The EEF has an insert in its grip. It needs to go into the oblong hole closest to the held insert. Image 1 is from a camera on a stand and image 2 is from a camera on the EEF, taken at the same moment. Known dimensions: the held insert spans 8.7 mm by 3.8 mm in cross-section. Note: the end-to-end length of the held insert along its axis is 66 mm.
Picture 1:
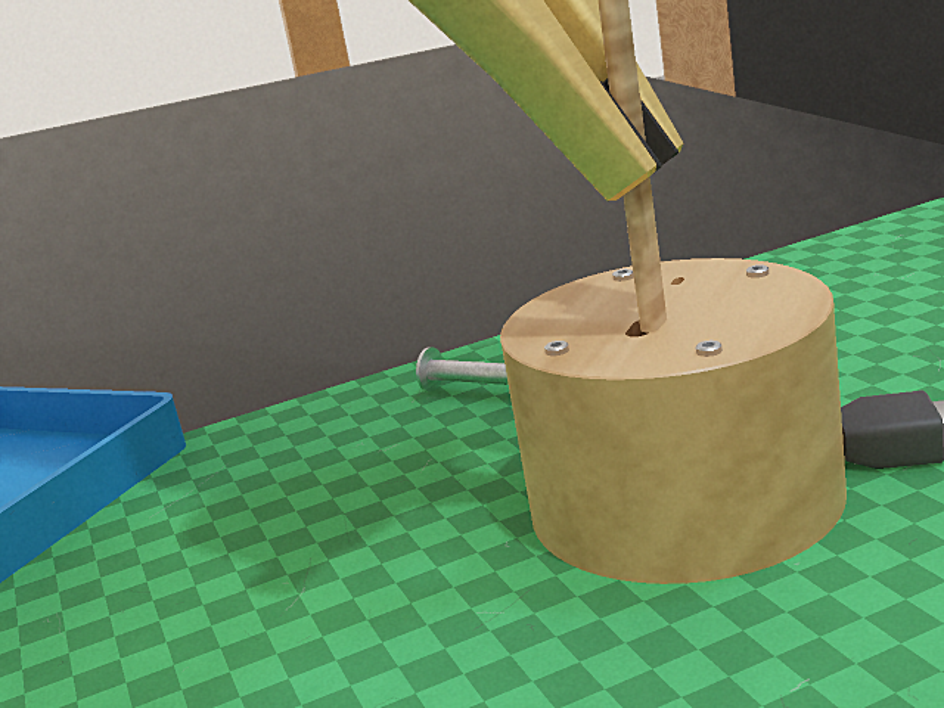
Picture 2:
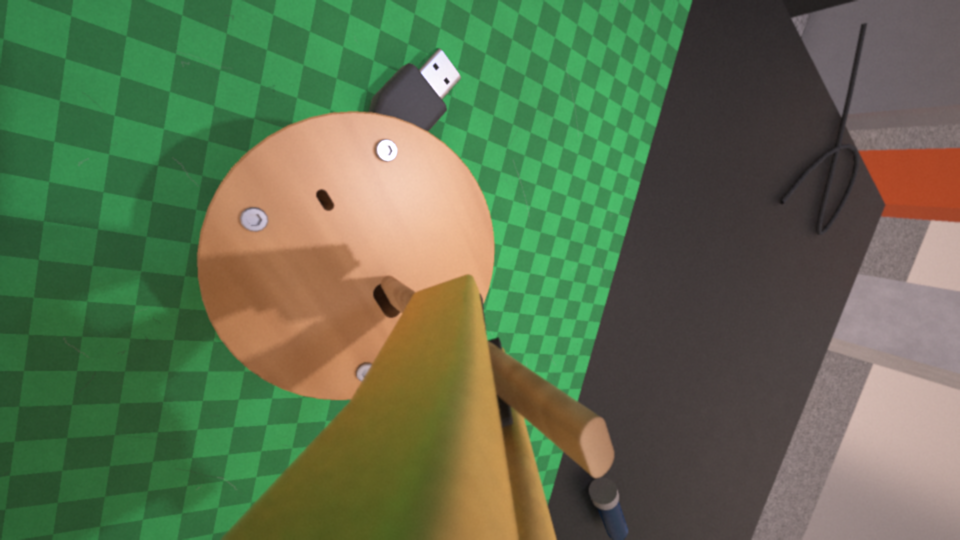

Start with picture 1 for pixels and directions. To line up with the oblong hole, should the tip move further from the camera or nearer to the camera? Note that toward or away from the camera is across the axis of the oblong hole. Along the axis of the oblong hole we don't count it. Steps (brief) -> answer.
Picture 1: tip at (653, 324), oblong hole at (641, 327)
Picture 2: tip at (392, 291), oblong hole at (387, 300)
Let g be the gap along the axis, d the offset away from picture 1's camera, and s the offset to the right in picture 1
s ≈ 2.6 mm
In picture 1 it looks 0.4 mm out along the axis: 0.94 g + 0.35 d = 0.4
In picture 2 it looks -0.7 mm out along the axis: 0.43 g - 0.9 d - 0.05 s = -0.7
Solving: g = 0.2 mm, d = 0.7 mm
=> Nearer
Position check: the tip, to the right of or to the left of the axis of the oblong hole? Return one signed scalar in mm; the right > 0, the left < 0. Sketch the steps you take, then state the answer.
Tip at (653, 324), oblong hole at (641, 327)
Gap along the axis ≈ 0.2 mm
Pushed straight in, it lands at (653, 325)
Its miss has a component of 13.0 px to the right
Scale that way ≈ 4.95 px/mm
Offset = 13.0 / 4.95 = 2.6 mm
=> 2.6
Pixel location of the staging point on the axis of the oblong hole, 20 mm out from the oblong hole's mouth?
(629, 234)
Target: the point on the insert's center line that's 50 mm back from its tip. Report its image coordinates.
(623, 79)
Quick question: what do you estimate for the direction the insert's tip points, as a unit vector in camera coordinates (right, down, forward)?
[0.17, 0.92, 0.35]
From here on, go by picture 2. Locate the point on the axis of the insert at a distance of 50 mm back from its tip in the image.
(511, 382)
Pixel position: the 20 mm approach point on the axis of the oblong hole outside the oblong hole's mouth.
(419, 328)
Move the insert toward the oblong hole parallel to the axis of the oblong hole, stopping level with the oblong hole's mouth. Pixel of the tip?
(392, 291)
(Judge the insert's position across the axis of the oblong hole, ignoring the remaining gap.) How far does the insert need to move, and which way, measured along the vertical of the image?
2.3 mm toward the bottom
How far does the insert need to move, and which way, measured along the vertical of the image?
2.3 mm toward the bottom
